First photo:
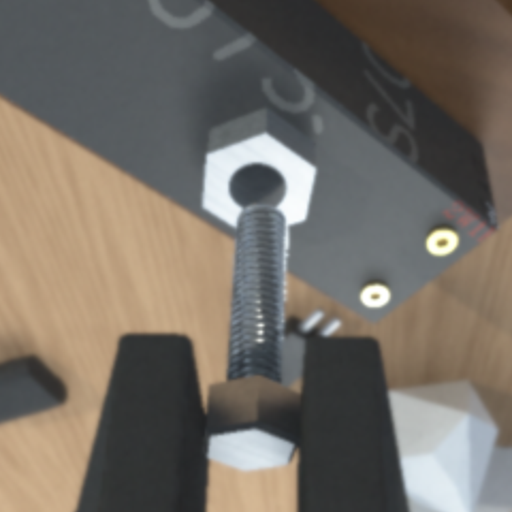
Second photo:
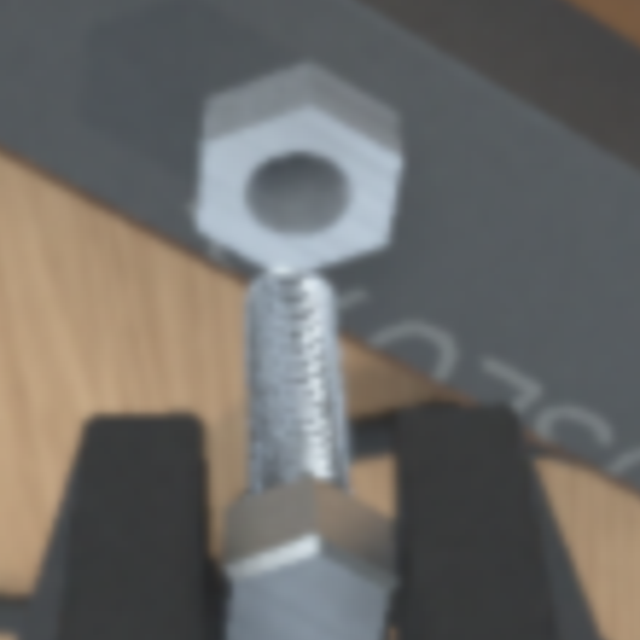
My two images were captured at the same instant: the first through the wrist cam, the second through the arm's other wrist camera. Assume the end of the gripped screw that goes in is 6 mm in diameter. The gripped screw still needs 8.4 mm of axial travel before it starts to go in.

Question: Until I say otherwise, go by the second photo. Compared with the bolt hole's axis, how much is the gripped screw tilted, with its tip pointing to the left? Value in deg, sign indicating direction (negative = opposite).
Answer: +0.8
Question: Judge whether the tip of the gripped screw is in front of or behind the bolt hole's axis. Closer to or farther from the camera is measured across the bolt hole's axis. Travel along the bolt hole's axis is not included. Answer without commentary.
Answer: Behind
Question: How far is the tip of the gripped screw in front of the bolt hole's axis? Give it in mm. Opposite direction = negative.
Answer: -2
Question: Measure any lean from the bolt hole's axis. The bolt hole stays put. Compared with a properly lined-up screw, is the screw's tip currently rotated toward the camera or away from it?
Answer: The tip is rotated 7.5° away from the camera.
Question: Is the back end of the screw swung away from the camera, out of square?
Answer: No
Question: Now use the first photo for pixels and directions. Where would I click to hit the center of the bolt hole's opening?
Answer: (257, 188)
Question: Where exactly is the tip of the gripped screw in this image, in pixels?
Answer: (261, 220)
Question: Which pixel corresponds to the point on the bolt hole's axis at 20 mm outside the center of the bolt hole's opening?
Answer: (251, 307)
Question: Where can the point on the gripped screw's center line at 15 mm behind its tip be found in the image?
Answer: (256, 329)
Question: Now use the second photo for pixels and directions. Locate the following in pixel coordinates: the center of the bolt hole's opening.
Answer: (297, 194)
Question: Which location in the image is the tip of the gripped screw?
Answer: (289, 302)
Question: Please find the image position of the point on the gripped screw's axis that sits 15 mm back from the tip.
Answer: (297, 447)
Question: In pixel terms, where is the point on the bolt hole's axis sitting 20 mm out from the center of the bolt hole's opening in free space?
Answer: (305, 405)
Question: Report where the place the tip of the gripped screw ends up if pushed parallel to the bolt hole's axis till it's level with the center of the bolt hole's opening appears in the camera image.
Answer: (287, 219)
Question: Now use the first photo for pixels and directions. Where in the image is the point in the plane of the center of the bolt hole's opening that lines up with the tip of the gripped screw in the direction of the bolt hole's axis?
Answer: (264, 173)
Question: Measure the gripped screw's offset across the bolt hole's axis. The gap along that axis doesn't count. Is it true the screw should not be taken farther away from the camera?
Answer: No
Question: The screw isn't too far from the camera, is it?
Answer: No, it isn't.
